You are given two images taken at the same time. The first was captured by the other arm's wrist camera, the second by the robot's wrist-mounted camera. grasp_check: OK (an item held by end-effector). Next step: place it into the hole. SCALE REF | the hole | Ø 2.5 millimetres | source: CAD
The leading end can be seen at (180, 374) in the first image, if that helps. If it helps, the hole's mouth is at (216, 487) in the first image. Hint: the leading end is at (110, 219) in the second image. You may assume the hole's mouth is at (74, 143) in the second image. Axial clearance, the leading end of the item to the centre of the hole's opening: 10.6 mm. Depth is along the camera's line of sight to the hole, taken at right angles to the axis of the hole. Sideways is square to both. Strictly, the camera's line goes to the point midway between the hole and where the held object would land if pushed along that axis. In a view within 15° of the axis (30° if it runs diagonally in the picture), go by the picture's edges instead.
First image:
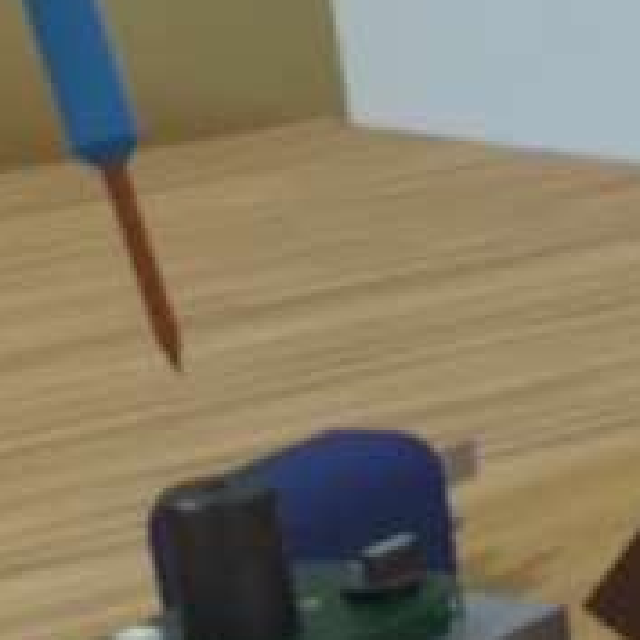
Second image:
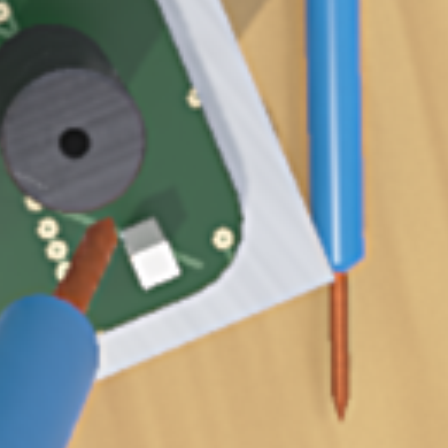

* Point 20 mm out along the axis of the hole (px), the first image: (175, 262)
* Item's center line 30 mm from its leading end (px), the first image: (69, 33)
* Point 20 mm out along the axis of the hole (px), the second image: (122, 247)
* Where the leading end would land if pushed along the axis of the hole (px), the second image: (85, 166)
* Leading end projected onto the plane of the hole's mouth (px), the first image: (202, 492)
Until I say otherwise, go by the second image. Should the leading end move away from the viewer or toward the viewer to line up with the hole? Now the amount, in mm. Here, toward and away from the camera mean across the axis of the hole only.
Toward, 2.0 mm
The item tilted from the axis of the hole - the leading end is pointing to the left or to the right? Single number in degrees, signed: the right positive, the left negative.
18.2
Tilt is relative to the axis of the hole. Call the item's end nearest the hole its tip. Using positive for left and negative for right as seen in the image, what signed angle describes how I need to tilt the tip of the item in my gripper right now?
18.2°
